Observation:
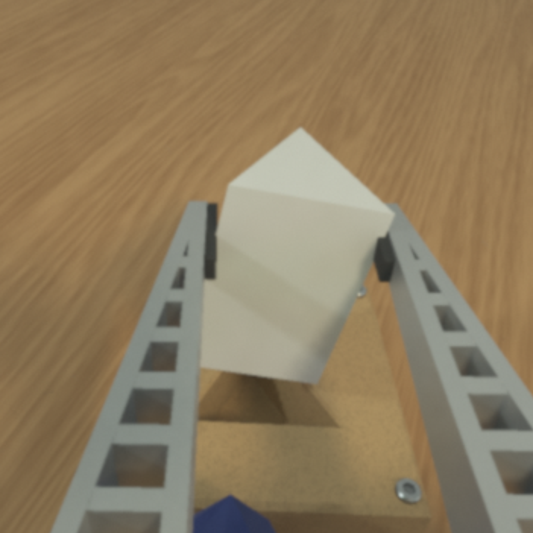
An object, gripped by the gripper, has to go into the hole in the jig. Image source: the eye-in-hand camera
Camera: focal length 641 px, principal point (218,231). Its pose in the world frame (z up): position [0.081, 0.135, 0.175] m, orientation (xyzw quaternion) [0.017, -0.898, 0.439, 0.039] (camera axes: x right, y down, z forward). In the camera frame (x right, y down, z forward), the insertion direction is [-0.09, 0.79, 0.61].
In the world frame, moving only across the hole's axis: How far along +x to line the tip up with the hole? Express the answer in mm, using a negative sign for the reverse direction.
-6.0
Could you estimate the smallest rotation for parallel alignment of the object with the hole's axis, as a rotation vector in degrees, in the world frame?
[0, 6, 0]
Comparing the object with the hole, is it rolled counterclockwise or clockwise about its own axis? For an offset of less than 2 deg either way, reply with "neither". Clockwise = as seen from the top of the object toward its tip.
neither
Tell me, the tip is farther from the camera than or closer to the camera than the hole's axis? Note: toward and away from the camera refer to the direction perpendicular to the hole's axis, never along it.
closer
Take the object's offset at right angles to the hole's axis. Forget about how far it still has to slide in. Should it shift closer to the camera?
No
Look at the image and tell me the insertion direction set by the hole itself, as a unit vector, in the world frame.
[0.00, 0.00, -1.00]
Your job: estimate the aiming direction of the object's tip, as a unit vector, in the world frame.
[0.11, 0.00, -0.99]
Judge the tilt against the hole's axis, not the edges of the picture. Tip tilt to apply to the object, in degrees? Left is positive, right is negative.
-6.3°
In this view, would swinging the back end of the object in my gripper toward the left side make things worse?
No
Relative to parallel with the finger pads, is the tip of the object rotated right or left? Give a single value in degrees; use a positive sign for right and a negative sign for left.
-11.2
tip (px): (250,344)
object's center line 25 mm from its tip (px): (273,277)
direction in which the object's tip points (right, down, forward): [-0.20, 0.77, 0.60]
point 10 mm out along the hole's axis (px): (266,362)
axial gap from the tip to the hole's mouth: 21.1 mm
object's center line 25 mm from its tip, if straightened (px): (262,275)
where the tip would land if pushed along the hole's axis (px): (241,394)
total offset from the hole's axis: 7.0 mm
